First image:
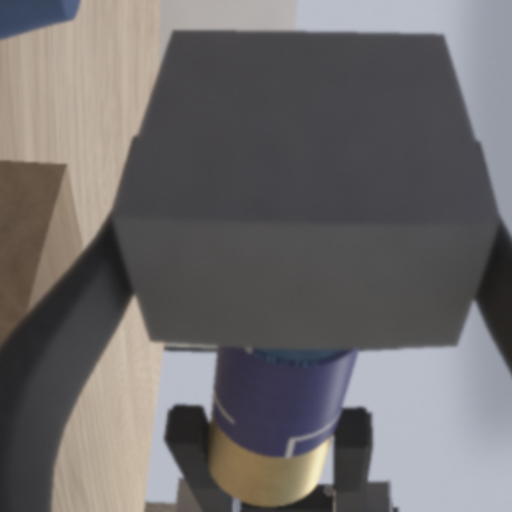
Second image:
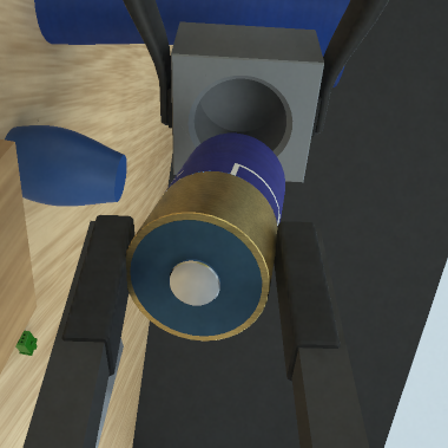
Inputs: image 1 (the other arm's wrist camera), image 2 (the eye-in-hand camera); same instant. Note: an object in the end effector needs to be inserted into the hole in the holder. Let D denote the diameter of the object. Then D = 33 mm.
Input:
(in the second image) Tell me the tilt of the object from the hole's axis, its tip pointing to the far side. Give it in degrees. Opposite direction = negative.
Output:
+13

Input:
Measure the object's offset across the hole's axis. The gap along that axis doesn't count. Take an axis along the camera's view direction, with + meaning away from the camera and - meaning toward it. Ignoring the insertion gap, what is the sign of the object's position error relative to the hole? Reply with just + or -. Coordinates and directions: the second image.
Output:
+

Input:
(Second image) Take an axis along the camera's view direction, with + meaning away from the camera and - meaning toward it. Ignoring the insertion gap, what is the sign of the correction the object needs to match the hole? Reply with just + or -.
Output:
-

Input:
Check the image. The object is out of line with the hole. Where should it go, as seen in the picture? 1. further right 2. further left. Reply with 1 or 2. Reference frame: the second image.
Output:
1

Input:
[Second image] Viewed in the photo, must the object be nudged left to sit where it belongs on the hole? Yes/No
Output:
No
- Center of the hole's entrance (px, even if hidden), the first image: [300, 239]
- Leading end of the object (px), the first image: [294, 312]
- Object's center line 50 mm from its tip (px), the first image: [269, 438]
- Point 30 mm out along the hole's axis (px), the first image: [300, 325]
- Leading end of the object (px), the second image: [233, 183]
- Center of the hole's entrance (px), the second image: [240, 126]
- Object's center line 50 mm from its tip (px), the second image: [204, 257]
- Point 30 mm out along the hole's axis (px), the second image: [239, 171]
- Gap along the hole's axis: 31 mm
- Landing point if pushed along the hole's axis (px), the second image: [235, 135]
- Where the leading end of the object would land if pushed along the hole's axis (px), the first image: [293, 223]

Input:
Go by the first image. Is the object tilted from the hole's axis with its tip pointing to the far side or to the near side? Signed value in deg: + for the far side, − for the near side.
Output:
+13

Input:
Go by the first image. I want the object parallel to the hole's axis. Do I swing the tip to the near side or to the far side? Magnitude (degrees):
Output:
Near side, 13 deg
